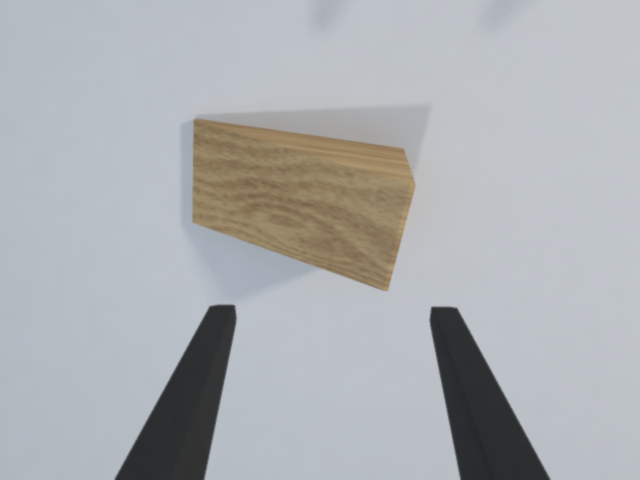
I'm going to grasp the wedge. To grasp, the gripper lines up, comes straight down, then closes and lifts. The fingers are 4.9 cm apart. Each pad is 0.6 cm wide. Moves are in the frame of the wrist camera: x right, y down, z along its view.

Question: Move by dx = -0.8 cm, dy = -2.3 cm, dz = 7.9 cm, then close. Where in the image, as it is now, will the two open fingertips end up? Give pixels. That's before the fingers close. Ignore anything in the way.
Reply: [247, 229] and [367, 229]

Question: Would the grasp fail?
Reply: Yes
